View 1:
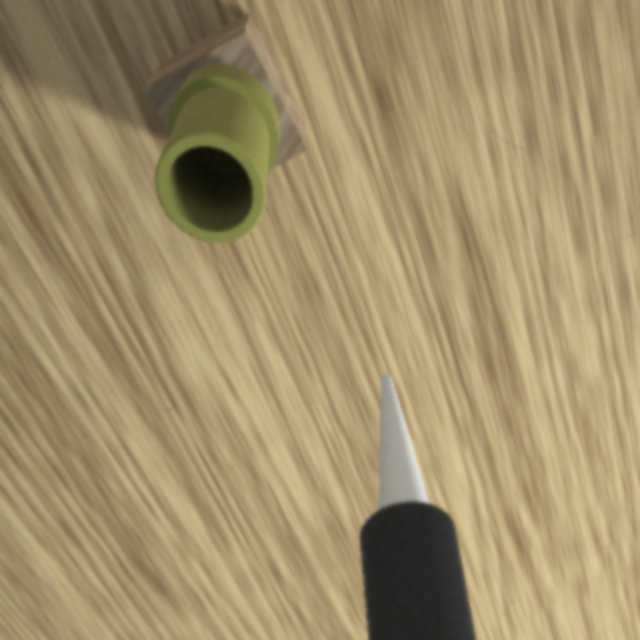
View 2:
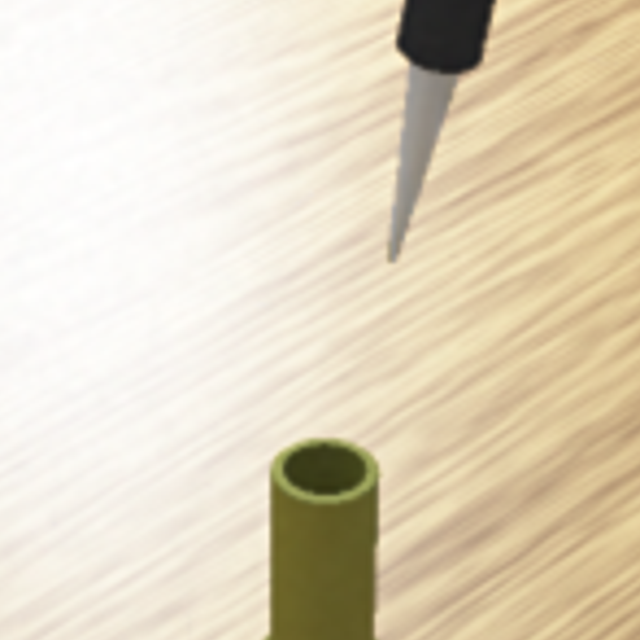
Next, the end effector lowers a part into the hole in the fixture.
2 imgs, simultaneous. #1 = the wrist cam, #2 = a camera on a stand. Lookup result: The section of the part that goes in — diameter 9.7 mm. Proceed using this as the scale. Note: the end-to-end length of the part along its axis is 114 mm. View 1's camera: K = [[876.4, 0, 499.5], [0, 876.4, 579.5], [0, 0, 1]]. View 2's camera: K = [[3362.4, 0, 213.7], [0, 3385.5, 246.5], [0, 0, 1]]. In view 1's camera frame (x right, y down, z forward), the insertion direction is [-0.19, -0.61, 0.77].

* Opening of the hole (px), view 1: (211, 190)
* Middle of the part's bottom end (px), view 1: (386, 377)
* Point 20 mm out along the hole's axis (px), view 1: (203, 223)
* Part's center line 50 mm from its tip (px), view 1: (412, 567)
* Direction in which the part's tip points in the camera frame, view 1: [-0.17, -0.75, 0.64]
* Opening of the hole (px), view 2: (325, 469)
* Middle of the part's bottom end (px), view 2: (391, 261)
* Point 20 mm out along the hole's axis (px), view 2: (327, 376)
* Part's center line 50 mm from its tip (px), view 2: (446, 15)
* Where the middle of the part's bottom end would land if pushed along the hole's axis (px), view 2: (389, 336)
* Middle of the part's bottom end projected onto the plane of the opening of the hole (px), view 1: (379, 342)

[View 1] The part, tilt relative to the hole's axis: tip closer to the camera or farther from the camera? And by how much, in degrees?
Closer, 11°

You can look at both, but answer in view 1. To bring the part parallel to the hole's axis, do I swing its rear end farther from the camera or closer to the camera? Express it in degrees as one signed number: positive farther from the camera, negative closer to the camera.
-11

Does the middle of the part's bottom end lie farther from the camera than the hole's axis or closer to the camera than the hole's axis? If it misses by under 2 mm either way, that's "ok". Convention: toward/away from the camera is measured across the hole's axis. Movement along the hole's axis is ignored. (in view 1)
Farther

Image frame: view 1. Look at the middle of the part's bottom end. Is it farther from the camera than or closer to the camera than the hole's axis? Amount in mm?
Farther, 28.7 mm

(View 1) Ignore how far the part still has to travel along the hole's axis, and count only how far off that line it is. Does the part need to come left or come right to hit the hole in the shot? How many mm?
Left, 31.0 mm

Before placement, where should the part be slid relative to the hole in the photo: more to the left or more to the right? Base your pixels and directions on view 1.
It should be slid more to the left.

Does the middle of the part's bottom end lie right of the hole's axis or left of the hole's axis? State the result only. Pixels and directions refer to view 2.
Right

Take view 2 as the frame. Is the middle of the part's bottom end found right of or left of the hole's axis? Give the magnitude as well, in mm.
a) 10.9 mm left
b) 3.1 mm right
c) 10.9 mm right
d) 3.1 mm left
c

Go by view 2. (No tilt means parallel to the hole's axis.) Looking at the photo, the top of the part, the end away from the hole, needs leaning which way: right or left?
left

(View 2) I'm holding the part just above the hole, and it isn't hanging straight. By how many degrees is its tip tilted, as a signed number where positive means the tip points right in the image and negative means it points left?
-10°
